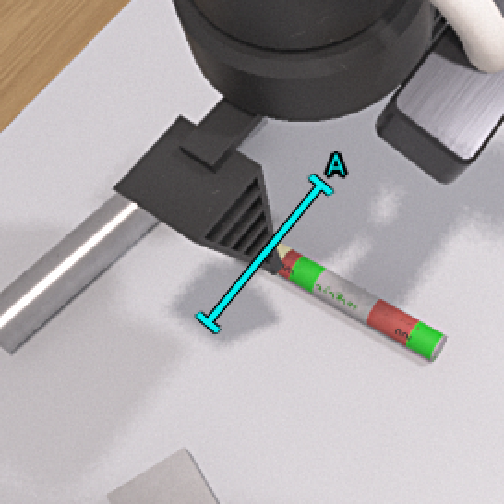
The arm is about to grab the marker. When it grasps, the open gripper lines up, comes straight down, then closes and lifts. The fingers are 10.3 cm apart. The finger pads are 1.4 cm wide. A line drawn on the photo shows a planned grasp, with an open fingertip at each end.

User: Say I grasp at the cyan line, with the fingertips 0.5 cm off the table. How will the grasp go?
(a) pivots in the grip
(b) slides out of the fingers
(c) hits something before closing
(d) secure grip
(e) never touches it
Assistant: d
